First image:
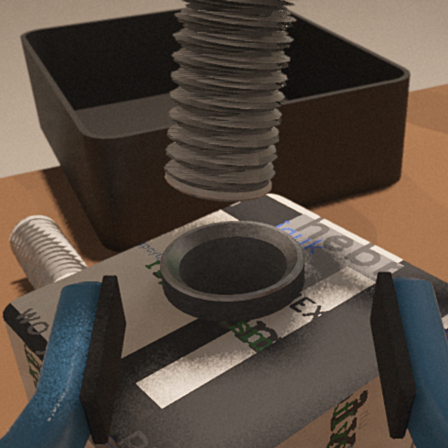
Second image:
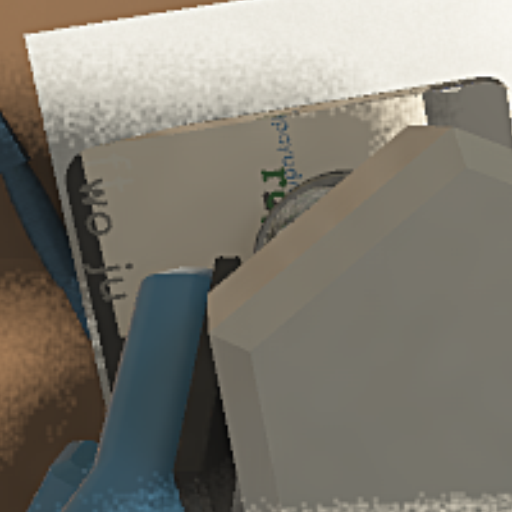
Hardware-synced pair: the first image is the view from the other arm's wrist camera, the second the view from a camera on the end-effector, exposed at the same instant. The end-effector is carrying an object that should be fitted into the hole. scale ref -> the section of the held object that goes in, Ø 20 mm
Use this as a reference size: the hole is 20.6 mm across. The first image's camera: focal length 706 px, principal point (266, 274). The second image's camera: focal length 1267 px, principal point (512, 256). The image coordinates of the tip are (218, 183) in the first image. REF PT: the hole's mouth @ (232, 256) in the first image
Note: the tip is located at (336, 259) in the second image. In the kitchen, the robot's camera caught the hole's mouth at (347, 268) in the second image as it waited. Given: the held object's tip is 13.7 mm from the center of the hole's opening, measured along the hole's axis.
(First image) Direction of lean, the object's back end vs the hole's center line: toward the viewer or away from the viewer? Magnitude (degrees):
away, 8°

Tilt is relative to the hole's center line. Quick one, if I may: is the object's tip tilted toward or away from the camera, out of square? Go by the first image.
Toward

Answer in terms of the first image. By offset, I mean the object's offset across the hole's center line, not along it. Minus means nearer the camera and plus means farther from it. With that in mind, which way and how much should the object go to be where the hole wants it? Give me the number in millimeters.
-3.2 mm

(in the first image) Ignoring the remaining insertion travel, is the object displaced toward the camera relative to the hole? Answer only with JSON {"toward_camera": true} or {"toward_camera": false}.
{"toward_camera": false}

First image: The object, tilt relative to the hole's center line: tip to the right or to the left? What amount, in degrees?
left, 10°

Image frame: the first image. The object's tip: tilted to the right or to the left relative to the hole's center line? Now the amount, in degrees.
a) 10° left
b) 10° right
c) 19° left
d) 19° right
a
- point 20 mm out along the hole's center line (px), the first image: (226, 158)
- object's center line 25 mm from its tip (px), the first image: (233, 39)
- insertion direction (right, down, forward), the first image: [0.03, 0.82, 0.57]
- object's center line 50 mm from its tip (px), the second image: (392, 315)
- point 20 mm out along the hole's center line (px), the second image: (331, 295)
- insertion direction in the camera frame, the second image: [-0.03, -0.16, 0.99]
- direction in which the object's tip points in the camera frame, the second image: [-0.24, -0.10, 0.97]
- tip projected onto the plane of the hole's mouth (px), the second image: (347, 243)
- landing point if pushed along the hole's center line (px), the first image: (223, 247)

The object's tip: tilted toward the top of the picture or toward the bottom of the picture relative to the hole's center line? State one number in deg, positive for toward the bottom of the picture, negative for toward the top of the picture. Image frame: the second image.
+3

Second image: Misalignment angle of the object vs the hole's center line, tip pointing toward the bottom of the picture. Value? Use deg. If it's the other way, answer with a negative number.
+3

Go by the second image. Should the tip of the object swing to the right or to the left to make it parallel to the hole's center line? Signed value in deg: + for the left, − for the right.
-12

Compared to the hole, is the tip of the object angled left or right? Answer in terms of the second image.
Left.
